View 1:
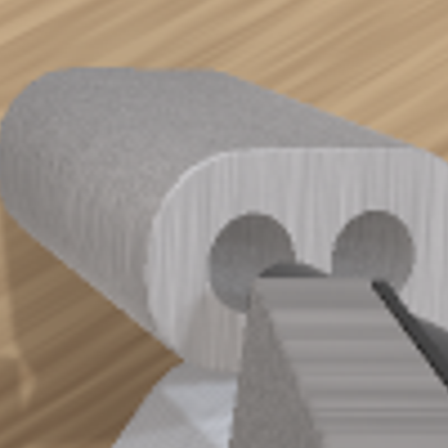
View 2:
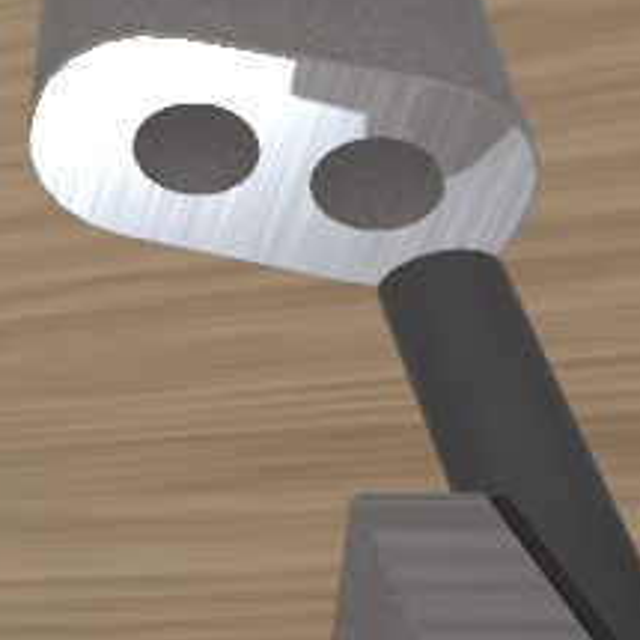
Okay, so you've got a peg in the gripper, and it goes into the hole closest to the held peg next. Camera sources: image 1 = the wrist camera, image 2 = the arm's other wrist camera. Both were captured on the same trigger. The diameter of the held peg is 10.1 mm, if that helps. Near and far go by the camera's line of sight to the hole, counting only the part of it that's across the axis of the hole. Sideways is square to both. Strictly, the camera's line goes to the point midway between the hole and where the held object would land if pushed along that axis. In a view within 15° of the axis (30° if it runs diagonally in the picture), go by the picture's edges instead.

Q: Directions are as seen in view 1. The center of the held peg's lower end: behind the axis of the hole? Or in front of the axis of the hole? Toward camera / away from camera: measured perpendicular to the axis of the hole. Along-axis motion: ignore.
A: in front
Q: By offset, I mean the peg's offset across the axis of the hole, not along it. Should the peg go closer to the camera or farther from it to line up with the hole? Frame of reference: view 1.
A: Farther
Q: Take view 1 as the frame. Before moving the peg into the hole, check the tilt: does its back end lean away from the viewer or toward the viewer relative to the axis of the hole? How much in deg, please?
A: toward, 16.7°
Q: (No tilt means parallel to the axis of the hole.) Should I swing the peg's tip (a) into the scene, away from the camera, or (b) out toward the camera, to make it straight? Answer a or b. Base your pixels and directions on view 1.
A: b
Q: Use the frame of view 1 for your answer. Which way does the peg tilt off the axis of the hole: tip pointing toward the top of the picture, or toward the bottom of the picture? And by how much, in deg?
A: down, 1.7°
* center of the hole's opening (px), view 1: [251, 263]
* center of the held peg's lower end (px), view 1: [295, 313]
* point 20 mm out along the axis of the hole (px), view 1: [388, 348]
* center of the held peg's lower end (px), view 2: [440, 283]
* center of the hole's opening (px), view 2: [376, 185]
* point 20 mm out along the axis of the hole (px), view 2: [414, 360]
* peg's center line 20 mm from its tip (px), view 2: [544, 529]
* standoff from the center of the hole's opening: 11.4 mm
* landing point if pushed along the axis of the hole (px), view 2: [417, 189]
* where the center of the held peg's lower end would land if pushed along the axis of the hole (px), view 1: [225, 268]
